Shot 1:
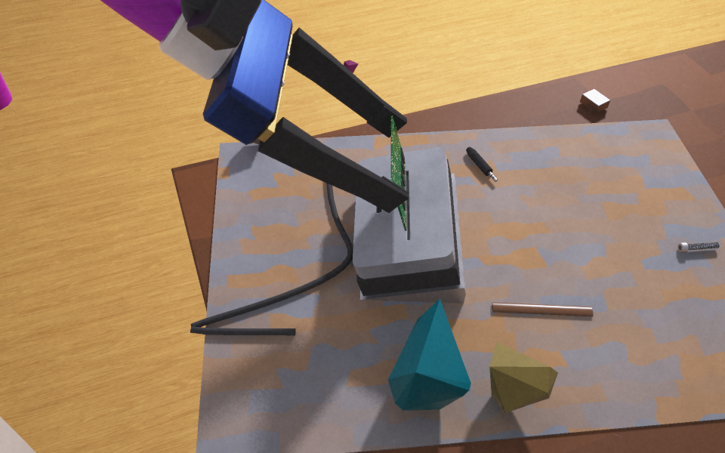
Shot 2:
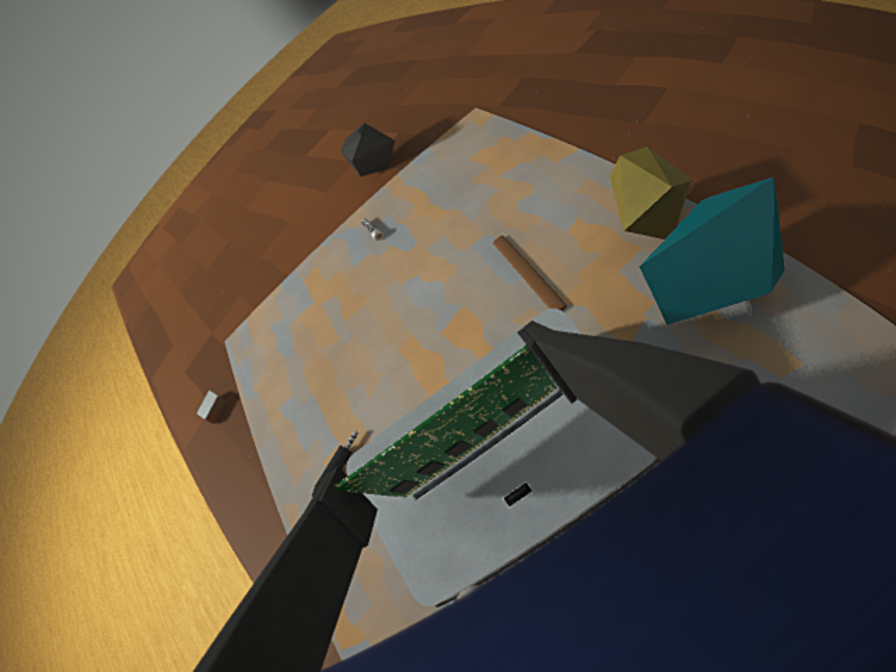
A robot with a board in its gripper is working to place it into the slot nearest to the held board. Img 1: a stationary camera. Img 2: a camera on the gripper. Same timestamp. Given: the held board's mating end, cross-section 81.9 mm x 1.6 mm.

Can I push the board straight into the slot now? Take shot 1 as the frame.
Yes. It's lined up and straight, so guide it straight in.
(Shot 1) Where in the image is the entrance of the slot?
[407, 203]
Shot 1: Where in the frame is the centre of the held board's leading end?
[405, 195]
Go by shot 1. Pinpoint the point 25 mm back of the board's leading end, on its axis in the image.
[399, 175]
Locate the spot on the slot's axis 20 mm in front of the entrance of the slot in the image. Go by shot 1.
[403, 188]
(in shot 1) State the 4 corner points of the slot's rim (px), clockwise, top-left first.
[405, 171], [408, 171], [409, 238], [406, 238]
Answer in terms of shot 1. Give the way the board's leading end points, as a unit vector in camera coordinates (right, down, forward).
[0.24, 0.64, 0.73]
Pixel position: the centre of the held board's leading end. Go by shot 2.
[479, 444]
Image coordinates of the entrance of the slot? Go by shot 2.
[486, 447]
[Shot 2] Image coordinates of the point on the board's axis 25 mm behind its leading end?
[459, 435]
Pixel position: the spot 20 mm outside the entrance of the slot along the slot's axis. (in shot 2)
[472, 441]
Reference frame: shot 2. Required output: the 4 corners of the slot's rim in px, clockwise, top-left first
[415, 494], [558, 391], [561, 395], [417, 498]
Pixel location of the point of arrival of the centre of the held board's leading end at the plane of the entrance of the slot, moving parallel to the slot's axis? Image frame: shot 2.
[486, 447]
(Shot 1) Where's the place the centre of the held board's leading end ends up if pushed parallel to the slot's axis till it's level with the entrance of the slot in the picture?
[407, 203]
